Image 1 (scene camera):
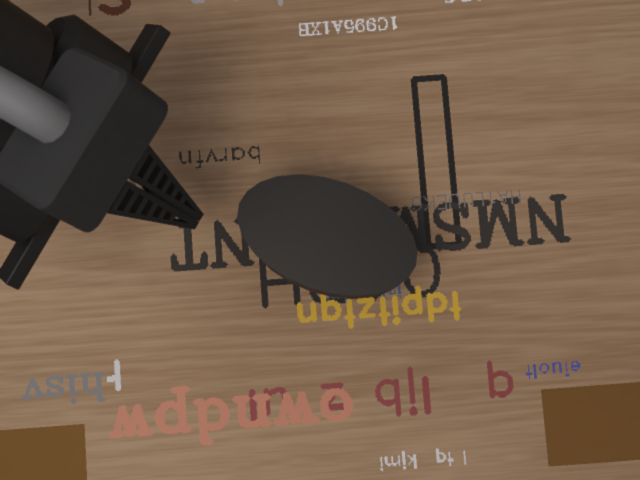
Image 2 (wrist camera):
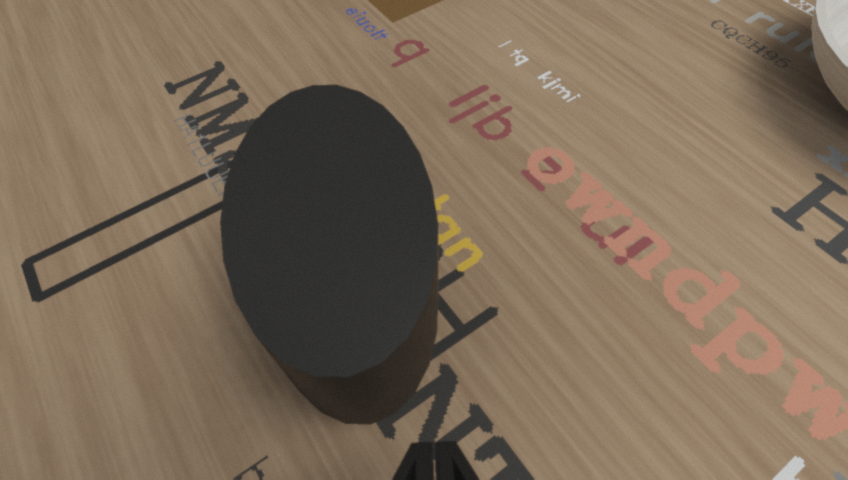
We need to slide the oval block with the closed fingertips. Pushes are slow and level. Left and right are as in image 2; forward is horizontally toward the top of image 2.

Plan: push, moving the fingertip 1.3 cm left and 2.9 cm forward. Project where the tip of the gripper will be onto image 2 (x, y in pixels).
(371, 313)

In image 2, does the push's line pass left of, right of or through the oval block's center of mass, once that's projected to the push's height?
Through it

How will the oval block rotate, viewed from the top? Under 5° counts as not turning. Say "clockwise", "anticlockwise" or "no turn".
no turn
